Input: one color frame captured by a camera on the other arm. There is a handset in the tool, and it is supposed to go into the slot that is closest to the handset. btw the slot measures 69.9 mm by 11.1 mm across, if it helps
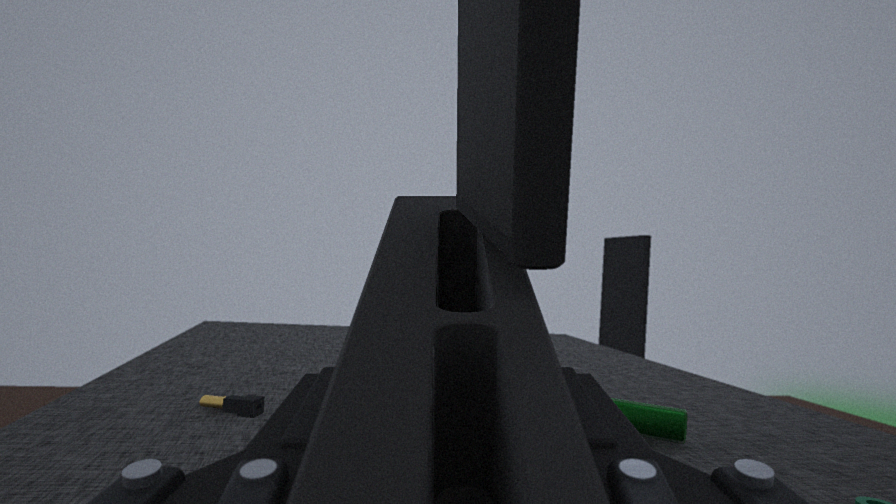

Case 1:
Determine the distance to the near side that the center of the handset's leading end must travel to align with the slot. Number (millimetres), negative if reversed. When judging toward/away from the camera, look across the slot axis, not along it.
2.8
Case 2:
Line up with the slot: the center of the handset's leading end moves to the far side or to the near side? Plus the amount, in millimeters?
Near side, 2.8 mm
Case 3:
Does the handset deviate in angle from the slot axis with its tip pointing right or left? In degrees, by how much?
0°
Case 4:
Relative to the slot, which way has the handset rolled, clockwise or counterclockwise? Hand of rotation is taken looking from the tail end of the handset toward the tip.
Counterclockwise
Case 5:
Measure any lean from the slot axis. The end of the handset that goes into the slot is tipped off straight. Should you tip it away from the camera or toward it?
away
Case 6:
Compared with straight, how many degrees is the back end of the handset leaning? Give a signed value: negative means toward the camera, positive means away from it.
+6°
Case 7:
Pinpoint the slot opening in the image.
(460, 248)
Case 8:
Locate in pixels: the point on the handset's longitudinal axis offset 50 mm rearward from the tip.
(505, 13)
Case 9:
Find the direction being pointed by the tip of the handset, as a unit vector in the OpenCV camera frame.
[-0.01, 0.97, 0.25]
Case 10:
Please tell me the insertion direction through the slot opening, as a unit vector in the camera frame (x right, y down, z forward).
[0.00, 0.94, 0.34]
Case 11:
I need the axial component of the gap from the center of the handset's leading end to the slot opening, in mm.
3.4 mm
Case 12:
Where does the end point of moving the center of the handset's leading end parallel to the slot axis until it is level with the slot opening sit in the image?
(498, 245)
